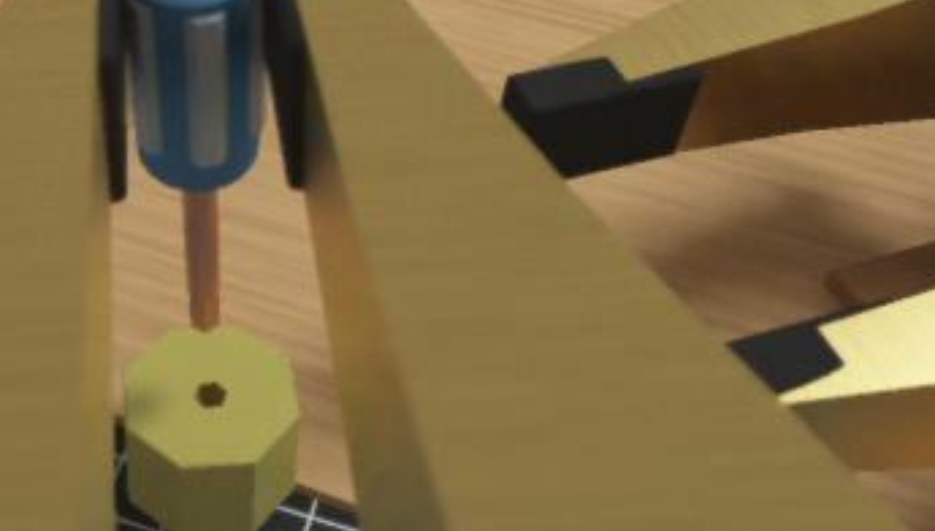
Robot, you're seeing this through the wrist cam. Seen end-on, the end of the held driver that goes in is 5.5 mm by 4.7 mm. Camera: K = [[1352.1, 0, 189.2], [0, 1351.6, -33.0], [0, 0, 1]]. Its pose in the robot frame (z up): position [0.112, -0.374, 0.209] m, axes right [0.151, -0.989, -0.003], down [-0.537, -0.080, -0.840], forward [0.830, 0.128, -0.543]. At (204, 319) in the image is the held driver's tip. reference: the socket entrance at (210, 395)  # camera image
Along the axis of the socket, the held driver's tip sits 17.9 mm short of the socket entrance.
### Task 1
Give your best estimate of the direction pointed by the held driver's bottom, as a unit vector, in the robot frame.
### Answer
[0.22, 0.01, -0.97]
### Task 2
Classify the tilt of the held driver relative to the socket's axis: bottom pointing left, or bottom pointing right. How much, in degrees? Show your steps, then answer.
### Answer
Bottom at (204, 319)
50 mm back along its center line: (197, 136)
If it were straight, that would be at (205, 81)
The difference has a component of 7.4 px left
At about 6.98 px/mm, that's 7.4 / 6.98 = 1.1 mm
Its back end leans asin(1.1 / 50) = 1° that way, so its bottom points right
So: right, 1 degree
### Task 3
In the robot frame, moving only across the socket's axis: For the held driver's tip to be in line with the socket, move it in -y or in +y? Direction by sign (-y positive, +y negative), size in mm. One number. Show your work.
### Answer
Move right ≈ 1.1 mm, along [0.13, -0.99, 0.00]
Move away from the camera ≈ -0.7 mm, along [0.99, 0.13, 0.00]
y: 1.1 × -0.99 + -0.7 × 0.13 = -1.2 mm
So: 1.2
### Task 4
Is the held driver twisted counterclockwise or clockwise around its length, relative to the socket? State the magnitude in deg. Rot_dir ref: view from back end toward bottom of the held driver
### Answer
counterclockwise, 21 degrees
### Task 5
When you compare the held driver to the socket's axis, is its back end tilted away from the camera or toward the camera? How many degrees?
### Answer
toward, 13 degrees
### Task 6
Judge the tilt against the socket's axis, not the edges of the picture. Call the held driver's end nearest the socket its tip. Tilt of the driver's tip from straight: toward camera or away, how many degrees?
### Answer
Away, 13°
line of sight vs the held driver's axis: 30 degrees
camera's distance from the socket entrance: 24.6 cm
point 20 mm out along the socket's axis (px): (211, 314)
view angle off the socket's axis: 40 degrees
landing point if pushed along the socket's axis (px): (204, 391)
